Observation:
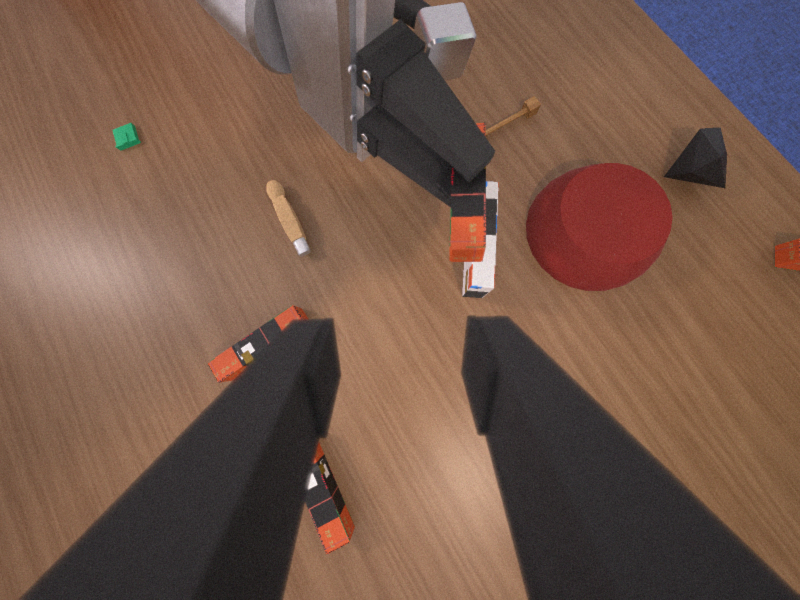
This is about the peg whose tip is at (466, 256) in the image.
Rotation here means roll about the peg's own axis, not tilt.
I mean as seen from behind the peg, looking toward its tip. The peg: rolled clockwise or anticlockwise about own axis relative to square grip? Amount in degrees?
17.5° clockwise

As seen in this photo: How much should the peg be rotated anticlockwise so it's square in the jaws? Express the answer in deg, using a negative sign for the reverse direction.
-17.5

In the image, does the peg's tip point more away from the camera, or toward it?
toward

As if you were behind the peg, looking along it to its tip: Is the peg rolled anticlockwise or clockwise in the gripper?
clockwise

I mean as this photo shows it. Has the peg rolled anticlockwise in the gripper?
yes
